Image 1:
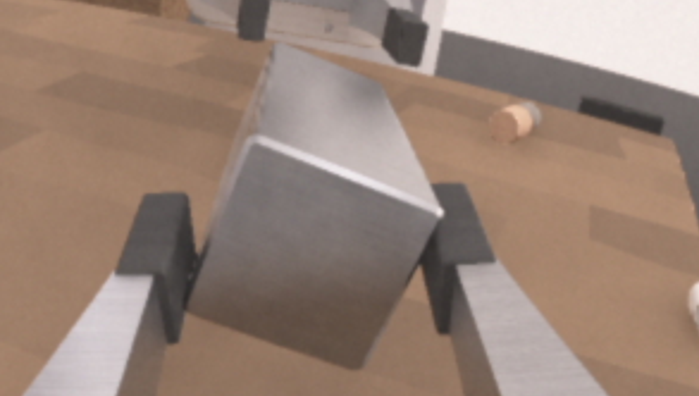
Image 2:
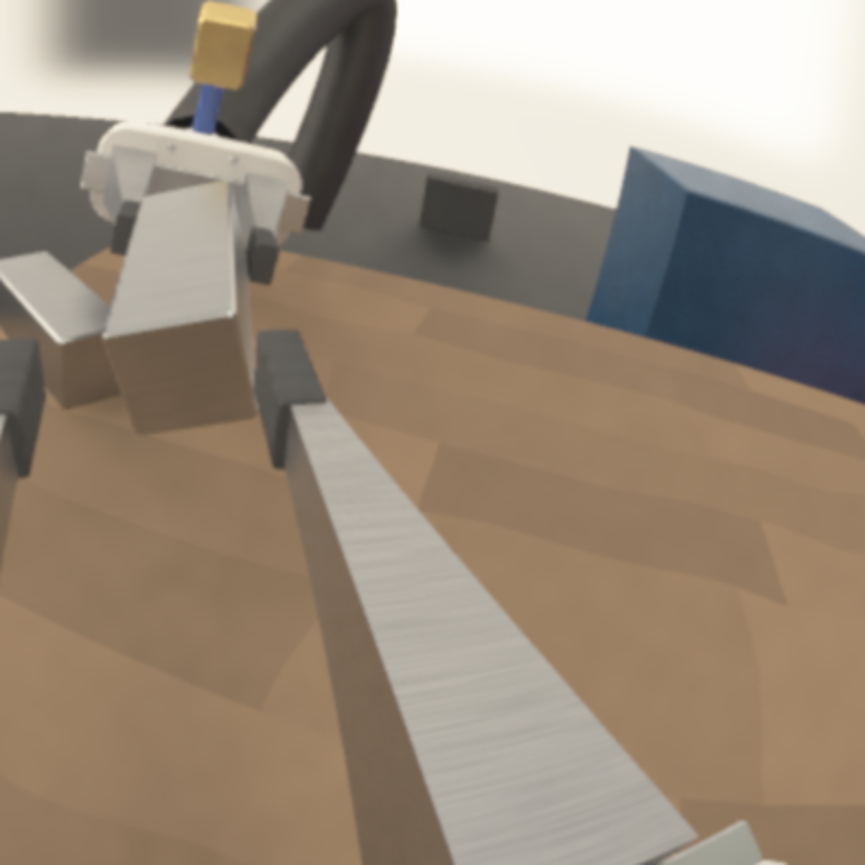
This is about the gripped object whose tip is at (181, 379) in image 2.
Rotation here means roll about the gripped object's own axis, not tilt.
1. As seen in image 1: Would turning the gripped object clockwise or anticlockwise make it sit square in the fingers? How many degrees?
25° anticlockwise
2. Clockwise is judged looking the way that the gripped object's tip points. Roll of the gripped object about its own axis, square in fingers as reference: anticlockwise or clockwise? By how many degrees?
25° clockwise
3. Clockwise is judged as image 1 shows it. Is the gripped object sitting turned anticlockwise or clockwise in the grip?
Clockwise
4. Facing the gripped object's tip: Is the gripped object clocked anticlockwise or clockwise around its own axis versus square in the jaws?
Anticlockwise
